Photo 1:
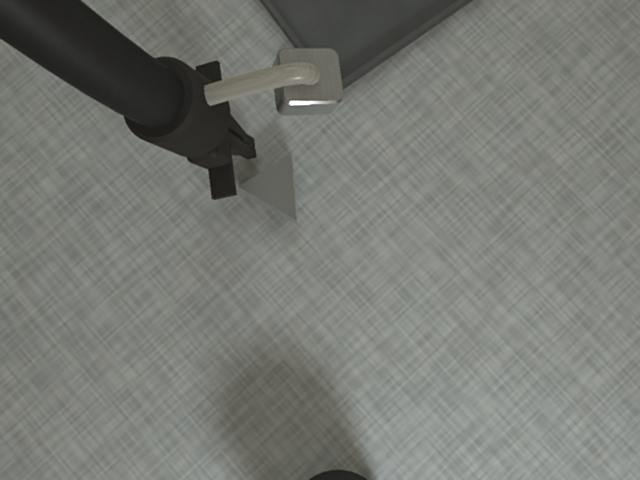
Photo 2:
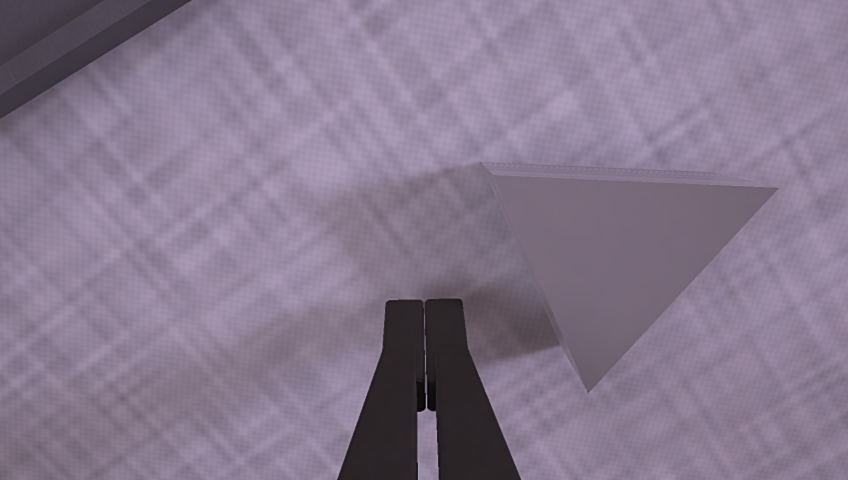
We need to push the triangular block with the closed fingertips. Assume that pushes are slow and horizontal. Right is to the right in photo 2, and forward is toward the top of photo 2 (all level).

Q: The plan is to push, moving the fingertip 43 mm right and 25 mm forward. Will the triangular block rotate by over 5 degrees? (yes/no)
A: yes

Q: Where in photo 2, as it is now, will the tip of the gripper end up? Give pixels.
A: (612, 212)

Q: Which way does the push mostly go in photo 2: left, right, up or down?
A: right

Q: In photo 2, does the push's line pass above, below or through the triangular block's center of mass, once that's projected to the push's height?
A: Above it
